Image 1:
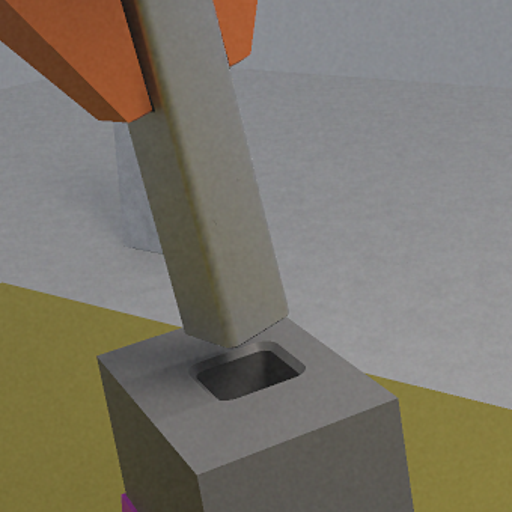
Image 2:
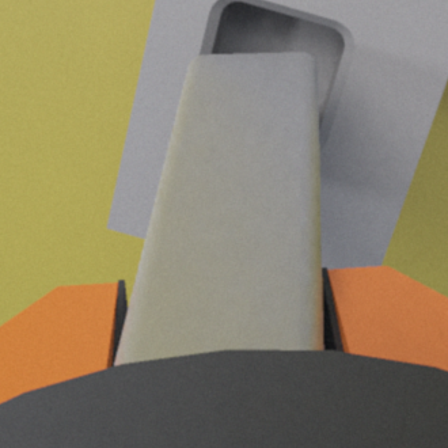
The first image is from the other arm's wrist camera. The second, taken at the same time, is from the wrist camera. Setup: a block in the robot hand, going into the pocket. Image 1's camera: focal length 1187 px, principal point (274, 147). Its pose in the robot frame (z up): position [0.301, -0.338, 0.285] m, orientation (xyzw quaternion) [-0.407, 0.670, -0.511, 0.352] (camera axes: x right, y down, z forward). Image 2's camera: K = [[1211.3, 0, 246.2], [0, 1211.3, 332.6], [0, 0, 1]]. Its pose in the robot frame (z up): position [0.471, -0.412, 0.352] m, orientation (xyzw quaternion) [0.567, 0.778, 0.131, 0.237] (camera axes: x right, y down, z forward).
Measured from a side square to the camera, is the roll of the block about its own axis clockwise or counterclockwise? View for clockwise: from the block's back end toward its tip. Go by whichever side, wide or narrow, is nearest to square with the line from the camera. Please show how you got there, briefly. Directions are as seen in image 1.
Across its tip, its midline runs from (207, 341) to (265, 306)
Square to the camera, that would run from (199, 334) to (275, 313)
So it's rolled about 34° counterclockwise
=> Counterclockwise
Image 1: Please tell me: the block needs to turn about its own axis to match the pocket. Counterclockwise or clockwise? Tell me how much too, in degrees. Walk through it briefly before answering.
Across its tip, its midline runs from (207, 341) to (265, 306)
Matched to the pocket, that would run from (202, 338) to (271, 309)
So it's rolled about 17° counterclockwise
=> Clockwise, 17 degrees
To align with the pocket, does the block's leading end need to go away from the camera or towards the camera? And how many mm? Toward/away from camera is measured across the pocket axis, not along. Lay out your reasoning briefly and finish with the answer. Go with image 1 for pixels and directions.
Image 1: tip at (237, 323), pocket at (246, 369)
Image 2: tip at (254, 114), pocket at (269, 78)
Let g be the gap along the axis, d the offset away from image 1's camera, and s the offset to the right in image 1
s ≈ -0.1 mm
In image 1 it looks 10.4 mm out along the axis: 0.9 g + 0.44 d = 10.4
In image 2 it looks 5.6 mm out along the axis: 0.33 g + 0.9 d - 0.29 s = 5.6
Solving: g = 10.4 mm, d = 2.4 mm
=> Towards, 2.4 mm
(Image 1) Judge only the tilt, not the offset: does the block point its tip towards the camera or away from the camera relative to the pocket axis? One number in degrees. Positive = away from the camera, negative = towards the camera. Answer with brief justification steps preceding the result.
Tip at (237, 323)
50 mm back along its center line: (183, 117)
If it were straight, that would be at (200, 112)
The difference has a component of 1.2 px towards the camera
At about 1.09 px/mm, that's 1.2 / 1.09 = 1.1 mm
Its back end leans asin(1.1 / 50) = 1° that way, so its tip points away from the camera
=> 1
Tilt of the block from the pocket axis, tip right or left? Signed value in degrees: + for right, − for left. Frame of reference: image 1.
4
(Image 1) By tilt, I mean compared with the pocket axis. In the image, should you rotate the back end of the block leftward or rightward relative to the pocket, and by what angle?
Rightward, 4°
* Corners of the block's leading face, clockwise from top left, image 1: (184, 333), (241, 299), (291, 313), (232, 350)
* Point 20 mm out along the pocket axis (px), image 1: (231, 288)
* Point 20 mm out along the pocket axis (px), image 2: (255, 124)
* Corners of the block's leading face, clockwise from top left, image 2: (190, 57), (314, 53), (315, 168), (198, 171)
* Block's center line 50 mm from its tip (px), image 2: (237, 281)
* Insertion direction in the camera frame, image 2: [0.12, -0.51, 0.85]
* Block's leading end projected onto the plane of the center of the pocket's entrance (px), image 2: (262, 90)
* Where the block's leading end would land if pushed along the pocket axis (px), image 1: (244, 365)
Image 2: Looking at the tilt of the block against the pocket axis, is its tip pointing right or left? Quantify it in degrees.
Left, 4 degrees
